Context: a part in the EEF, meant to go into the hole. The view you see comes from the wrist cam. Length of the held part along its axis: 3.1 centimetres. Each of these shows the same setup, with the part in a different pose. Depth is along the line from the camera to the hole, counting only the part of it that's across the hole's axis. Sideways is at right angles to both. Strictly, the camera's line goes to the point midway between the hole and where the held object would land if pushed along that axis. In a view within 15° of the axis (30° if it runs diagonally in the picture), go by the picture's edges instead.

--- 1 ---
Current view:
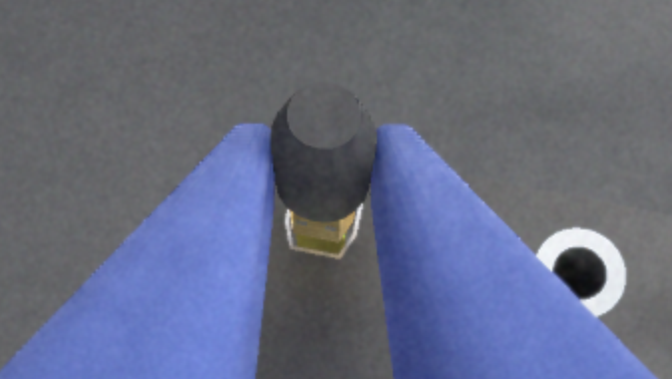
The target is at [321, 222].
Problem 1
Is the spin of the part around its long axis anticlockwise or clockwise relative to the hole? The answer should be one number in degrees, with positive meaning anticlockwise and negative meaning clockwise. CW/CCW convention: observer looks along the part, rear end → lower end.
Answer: 0

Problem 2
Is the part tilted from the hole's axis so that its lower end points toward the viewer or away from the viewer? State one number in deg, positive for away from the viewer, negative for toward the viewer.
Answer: 0

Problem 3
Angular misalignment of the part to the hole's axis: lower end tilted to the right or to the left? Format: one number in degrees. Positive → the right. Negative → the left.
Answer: 0

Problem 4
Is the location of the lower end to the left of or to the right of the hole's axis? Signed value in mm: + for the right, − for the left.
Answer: 0.0

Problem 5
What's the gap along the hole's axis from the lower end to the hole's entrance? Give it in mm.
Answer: 5.6 mm

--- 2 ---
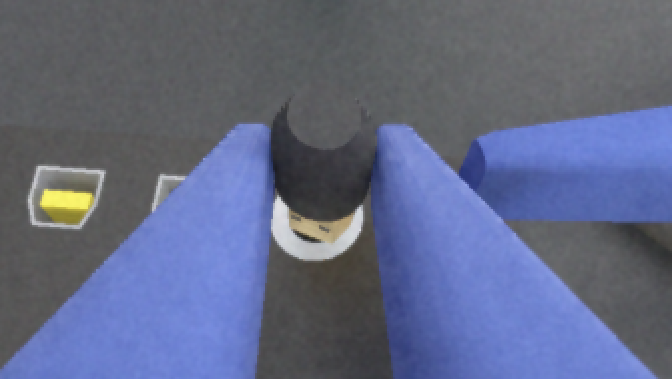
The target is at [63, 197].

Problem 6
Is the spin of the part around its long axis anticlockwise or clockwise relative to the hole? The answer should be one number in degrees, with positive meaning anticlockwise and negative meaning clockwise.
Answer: -15

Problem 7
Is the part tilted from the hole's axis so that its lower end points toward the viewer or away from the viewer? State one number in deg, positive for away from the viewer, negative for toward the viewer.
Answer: 10

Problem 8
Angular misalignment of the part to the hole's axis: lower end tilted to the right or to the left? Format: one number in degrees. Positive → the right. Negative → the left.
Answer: -2

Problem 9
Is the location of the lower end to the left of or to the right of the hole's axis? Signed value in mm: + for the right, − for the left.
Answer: 27.9

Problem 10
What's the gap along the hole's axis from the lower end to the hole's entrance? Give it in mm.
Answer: 2.7 mm

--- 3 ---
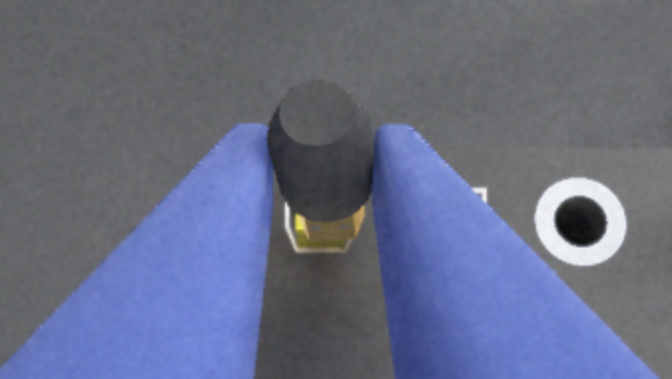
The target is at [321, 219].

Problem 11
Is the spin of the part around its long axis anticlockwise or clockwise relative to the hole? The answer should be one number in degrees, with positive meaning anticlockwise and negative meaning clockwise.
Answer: 3

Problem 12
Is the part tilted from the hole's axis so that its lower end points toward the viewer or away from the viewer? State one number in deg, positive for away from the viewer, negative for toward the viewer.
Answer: -1

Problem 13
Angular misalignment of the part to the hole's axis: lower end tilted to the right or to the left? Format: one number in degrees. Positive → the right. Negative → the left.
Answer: 4

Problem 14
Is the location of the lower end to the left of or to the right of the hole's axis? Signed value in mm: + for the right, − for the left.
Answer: 1.2

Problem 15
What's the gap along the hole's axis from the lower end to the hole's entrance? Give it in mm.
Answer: 5.6 mm

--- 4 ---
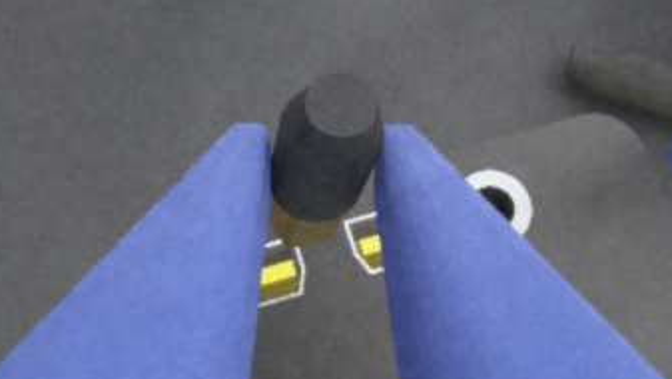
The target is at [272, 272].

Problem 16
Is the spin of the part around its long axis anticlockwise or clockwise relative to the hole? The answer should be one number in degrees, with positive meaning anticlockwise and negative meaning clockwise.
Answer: 0

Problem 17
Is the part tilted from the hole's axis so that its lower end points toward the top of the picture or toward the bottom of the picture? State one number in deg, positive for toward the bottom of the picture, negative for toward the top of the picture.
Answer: 4

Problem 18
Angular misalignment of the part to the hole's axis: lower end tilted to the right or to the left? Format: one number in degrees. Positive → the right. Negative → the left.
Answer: -7

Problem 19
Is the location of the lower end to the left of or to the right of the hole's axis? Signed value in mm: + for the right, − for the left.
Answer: 4.5

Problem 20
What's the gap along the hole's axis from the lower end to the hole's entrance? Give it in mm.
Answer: Hard to tell from nearly end-on: roughly 10 to 26 mm. A side view would settle it.

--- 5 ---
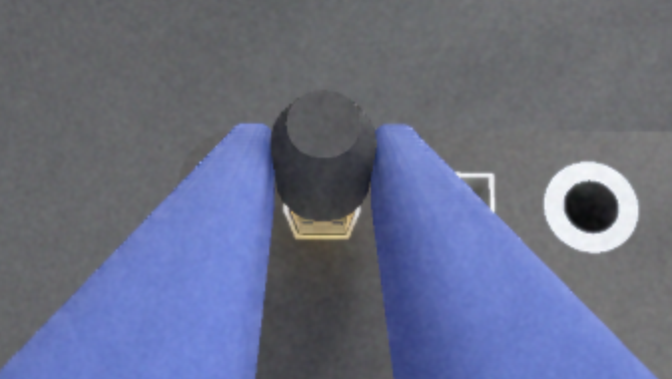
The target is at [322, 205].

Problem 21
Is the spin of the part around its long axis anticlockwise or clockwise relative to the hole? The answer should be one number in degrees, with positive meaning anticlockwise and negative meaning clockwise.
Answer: 0

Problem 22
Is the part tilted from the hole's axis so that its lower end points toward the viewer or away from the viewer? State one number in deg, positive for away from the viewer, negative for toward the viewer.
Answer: 3

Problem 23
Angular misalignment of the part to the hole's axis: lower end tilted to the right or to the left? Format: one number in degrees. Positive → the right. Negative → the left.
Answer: 0

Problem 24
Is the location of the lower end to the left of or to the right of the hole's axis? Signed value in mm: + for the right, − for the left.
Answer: 0.1

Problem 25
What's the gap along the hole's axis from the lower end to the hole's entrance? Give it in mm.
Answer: 0.4 mm

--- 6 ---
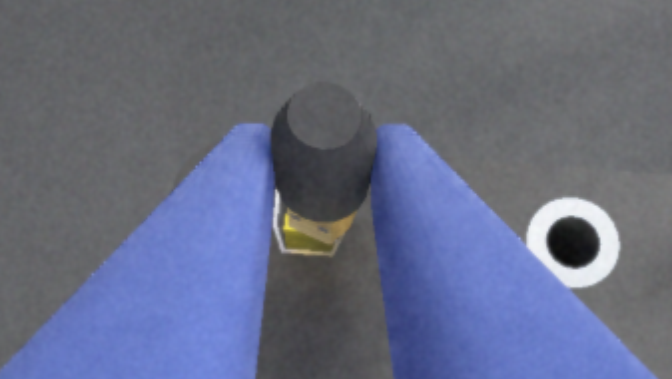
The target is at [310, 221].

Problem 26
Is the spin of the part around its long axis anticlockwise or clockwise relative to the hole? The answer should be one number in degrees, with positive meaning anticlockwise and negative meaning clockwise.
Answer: -20

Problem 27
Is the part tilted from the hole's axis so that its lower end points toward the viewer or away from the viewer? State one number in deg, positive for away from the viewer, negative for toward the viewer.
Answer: 0

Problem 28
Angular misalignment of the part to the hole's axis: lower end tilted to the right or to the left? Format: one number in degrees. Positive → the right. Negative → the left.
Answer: 0

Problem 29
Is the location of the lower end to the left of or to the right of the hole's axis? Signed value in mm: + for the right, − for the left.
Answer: 1.4

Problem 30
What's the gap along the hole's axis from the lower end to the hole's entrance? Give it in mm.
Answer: 4.2 mm

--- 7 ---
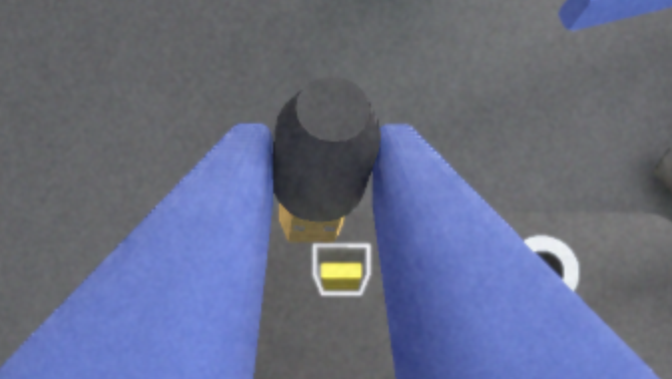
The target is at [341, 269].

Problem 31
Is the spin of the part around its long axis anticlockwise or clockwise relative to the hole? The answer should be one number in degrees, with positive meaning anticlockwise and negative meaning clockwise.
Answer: 0

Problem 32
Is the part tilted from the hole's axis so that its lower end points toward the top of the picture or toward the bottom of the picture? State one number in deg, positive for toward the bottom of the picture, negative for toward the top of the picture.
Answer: 2

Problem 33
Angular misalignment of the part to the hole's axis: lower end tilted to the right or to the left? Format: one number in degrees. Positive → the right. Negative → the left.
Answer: -4

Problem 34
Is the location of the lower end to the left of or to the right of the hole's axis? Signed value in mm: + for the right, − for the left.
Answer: -4.8

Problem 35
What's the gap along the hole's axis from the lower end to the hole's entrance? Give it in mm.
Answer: Hard to tell from nearly end-on: roughly 29 to 48 mm. A side view would settle it.

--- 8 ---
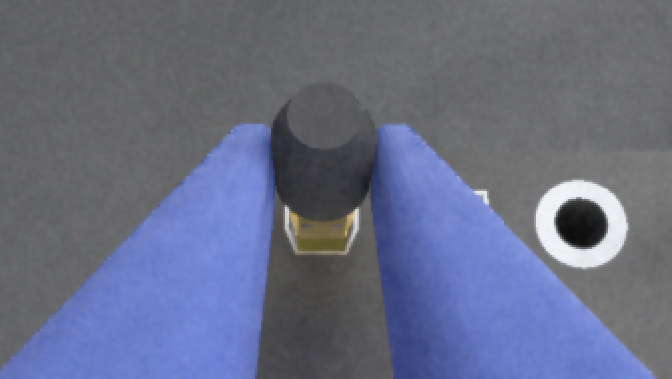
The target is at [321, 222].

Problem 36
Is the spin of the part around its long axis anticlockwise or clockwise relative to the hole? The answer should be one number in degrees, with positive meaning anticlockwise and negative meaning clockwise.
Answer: 0

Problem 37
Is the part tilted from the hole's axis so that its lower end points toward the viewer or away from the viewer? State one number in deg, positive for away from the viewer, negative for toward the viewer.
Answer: 0

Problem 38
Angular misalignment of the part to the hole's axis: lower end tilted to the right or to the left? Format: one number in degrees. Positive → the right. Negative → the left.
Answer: 0

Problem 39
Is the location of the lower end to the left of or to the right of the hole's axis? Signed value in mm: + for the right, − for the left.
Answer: 0.0

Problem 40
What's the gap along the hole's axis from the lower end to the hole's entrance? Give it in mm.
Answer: 5.3 mm
